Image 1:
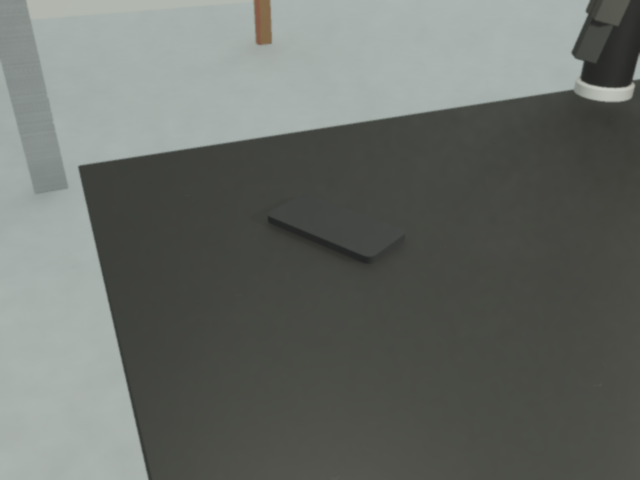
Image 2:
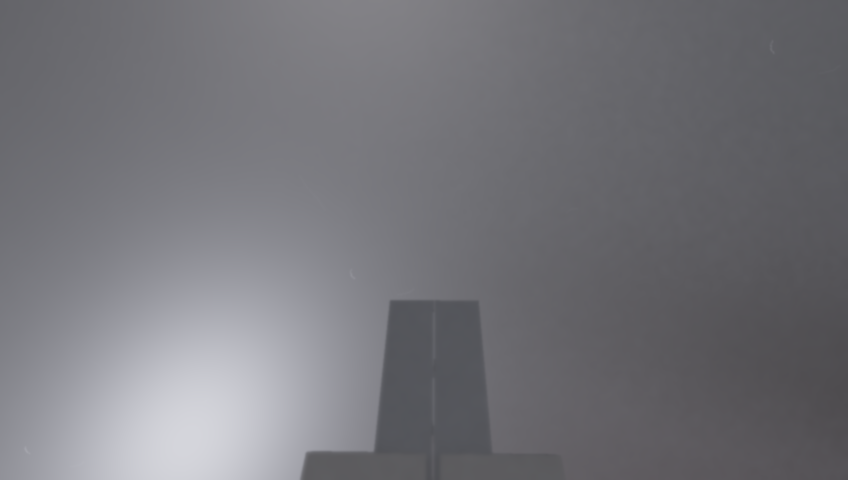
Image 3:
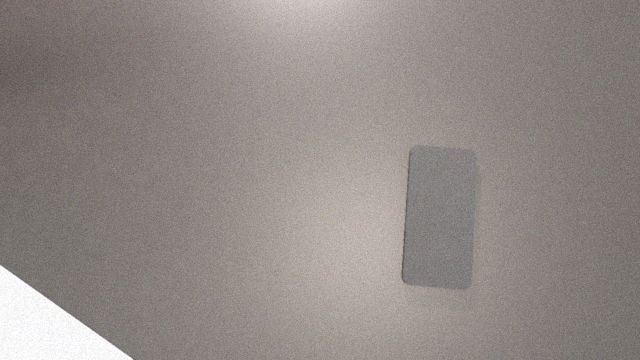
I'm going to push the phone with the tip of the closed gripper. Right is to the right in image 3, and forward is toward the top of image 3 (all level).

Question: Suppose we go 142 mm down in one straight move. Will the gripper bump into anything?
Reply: No
